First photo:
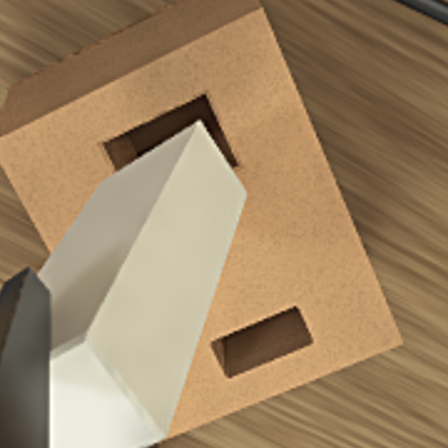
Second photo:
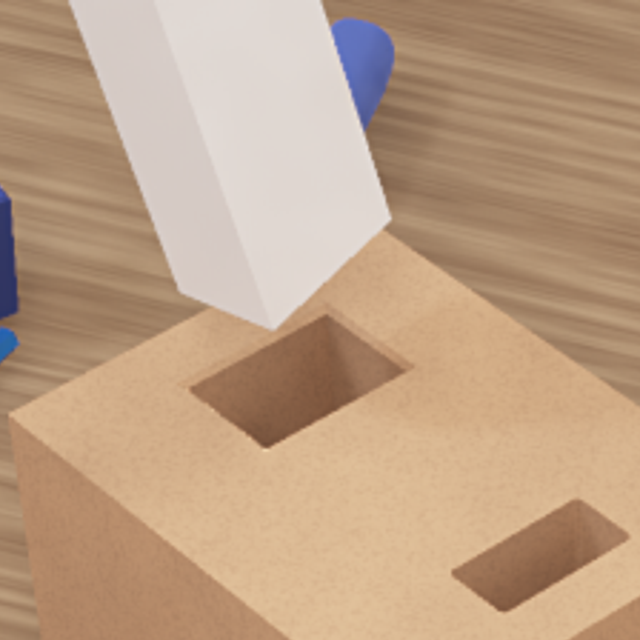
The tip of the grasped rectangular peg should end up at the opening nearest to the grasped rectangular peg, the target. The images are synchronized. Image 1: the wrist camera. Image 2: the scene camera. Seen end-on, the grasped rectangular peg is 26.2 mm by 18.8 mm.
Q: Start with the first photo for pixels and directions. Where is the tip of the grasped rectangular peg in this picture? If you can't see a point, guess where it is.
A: (173, 186)

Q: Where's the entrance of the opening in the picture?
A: (170, 155)

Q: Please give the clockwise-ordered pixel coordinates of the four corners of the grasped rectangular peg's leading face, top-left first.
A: (107, 182), (199, 124), (242, 190), (149, 244)

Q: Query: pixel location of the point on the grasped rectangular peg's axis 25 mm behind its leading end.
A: (152, 228)

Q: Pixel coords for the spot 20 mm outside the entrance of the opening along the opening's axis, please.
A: (173, 184)

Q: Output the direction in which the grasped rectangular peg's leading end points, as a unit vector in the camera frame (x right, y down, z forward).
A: [0.24, -0.47, 0.85]

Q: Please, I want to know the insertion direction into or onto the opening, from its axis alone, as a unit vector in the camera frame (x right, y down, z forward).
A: [0.04, -0.47, 0.88]

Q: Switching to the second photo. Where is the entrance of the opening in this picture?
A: (296, 374)

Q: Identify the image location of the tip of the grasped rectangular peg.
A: (287, 260)

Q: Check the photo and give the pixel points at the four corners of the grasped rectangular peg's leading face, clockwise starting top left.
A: (190, 295), (299, 193), (384, 225), (274, 329)

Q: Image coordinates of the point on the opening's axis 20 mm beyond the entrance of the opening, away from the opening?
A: (287, 266)

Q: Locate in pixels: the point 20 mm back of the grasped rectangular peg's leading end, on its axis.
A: (249, 153)

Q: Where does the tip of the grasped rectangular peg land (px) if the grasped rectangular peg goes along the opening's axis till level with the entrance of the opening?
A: (297, 375)

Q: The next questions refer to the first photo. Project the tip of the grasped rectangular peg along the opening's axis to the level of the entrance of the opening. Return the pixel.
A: (170, 156)

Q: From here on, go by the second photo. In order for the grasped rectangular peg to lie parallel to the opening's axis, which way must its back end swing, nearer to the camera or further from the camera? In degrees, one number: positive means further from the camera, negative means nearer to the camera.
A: 2

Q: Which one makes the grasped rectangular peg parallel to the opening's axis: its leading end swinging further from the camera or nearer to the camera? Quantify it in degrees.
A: nearer, 2°

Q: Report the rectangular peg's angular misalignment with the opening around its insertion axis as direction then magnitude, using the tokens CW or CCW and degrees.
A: CCW 9

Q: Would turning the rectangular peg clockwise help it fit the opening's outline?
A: Yes.

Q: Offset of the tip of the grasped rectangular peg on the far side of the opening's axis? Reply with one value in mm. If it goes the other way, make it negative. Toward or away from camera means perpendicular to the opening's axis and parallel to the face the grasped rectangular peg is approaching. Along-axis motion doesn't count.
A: 0
